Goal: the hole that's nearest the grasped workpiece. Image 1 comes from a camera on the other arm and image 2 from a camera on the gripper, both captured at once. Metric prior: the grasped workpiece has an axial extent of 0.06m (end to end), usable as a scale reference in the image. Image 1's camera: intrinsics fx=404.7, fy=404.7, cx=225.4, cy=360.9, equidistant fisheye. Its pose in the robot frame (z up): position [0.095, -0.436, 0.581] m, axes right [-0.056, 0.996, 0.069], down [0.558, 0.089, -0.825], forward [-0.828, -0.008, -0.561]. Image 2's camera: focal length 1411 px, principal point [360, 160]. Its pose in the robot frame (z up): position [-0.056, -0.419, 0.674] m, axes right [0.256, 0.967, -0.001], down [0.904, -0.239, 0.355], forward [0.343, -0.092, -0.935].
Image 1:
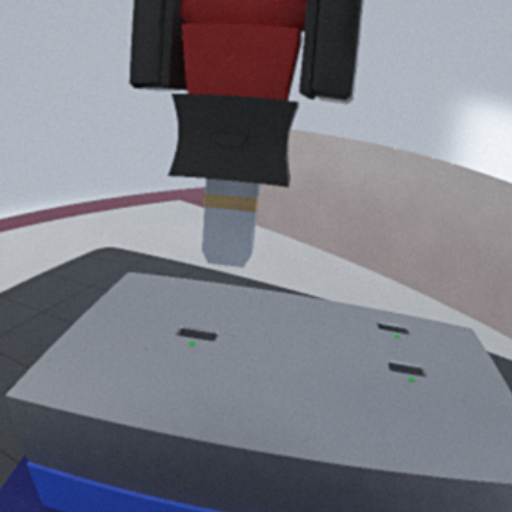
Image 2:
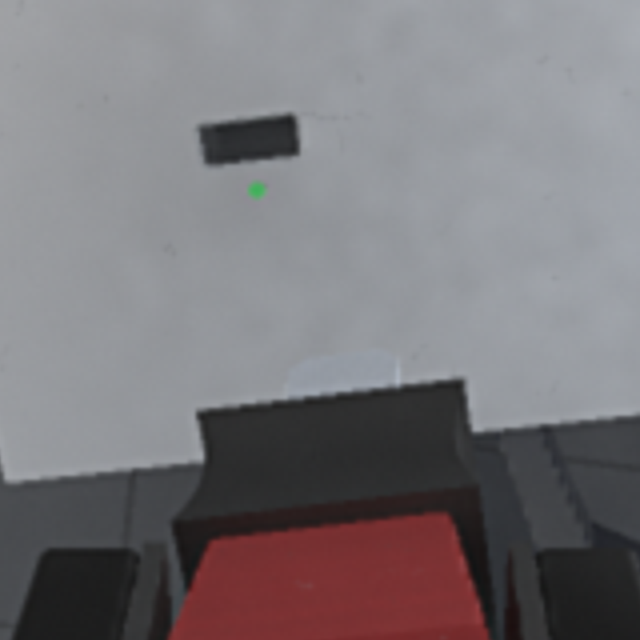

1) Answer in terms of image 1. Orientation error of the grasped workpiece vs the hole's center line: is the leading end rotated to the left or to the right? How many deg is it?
0°
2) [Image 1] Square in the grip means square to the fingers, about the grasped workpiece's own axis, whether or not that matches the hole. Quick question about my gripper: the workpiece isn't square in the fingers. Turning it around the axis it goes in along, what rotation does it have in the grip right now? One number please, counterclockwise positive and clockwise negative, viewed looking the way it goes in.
8°
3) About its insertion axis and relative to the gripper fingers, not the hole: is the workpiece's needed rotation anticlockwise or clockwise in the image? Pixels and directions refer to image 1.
clockwise
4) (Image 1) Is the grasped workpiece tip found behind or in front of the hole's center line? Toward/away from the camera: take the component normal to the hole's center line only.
In front
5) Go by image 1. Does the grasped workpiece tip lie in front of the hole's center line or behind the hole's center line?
In front
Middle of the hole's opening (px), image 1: [197, 333]
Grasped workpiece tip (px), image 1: [226, 263]
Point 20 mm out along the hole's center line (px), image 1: [199, 268]
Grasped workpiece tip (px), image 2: [345, 368]
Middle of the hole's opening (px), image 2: [249, 142]
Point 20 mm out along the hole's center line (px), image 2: [235, 210]
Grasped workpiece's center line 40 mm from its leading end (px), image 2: [338, 629]
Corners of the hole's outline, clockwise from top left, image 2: [197, 128], [295, 116], [301, 157], [204, 168]
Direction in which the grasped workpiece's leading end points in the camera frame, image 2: [0.00, -0.34, 0.94]
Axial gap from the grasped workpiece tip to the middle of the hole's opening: 28.2 mm
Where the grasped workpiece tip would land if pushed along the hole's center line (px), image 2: [348, 251]
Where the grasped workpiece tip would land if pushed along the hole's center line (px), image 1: [218, 367]
